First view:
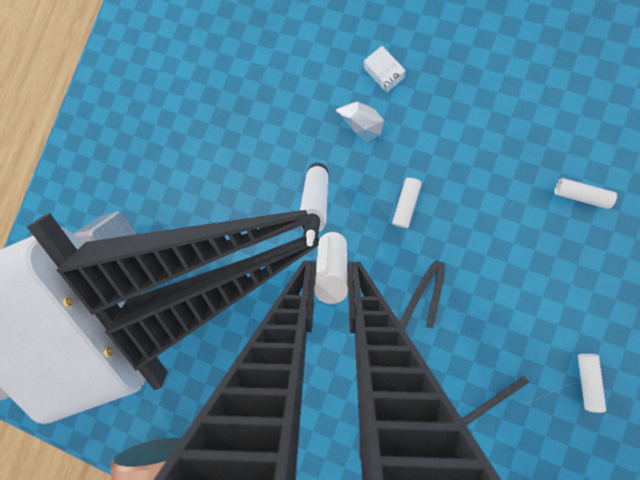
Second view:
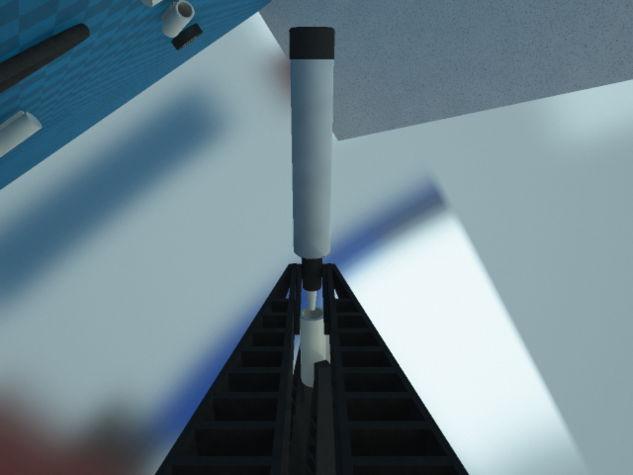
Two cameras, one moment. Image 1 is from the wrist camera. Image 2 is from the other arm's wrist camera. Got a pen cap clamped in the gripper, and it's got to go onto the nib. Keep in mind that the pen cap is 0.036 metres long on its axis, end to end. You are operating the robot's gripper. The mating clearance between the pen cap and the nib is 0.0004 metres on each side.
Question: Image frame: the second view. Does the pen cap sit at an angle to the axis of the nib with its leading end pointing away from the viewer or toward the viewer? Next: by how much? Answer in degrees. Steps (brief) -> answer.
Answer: Leading end at (312, 312)
30 mm back along its center line: (313, 368)
If it were straight, that would be at (312, 368)
The difference has a component of 0.2 px toward the viewer
At about 1.44 px/mm, that's 0.2 / 1.44 = 0.1 mm
Its tail end leans asin(0.1 / 30) = 0° that way
So: 0 deg
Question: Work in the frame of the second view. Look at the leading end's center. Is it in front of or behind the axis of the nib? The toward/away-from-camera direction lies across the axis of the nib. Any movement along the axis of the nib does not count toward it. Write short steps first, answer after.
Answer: The second view: leading end at (312, 312), nib at (311, 308)
The first view: leading end at (332, 244), nib at (309, 243)
Let g be the gap along the axis, d the offset away from the second view's camera, and s the offset to the right in the second view
s ≈ 0.4 mm
In the second view it looks 1.8 mm out along the axis: 0.85 g - 0.53 d = 1.8
In the first view it looks 9.9 mm across the axis (right is positive): 0.88 d - 0.48 s = 9.9
Solving: g = 9.3 mm, d = 11.5 mm
So: behind
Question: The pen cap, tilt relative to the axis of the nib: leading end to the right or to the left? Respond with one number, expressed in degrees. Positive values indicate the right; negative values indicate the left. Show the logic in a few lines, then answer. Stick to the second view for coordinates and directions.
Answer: Leading end at (312, 312)
30 mm back along its center line: (313, 368)
If it were straight, that would be at (312, 368)
The difference has a component of 1.2 px to the right
At about 2.15 px/mm, that's 1.2 / 2.15 = 0.6 mm
Its tail end leans asin(0.6 / 30) = 1° that way, so its leading end points to the left
So: -1
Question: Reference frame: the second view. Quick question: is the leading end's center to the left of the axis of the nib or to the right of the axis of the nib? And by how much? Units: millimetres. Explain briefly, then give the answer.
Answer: Leading end at (312, 312), nib at (311, 308)
Gap along the axis ≈ 9.4 mm
Pushed straight on, it lands at (312, 294)
Its miss has a component of 0.9 px to the right
Scale that way ≈ 2.39 px/mm
Offset = 0.9 / 2.39 = 0.4 mm
So: 0.4 mm right
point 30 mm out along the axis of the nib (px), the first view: (305, 278)
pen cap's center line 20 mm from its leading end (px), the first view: (331, 267)
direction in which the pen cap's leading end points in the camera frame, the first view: [0.05, -0.43, 0.90]
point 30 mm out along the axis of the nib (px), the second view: (311, 368)
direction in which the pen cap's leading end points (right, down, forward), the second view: [-0.02, -0.93, -0.37]
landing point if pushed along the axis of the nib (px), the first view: (332, 234)
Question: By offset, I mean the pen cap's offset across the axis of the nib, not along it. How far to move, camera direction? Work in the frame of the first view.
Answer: 5.3 mm away from the camera.
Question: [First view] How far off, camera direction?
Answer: 5.3 mm too close to the camera.
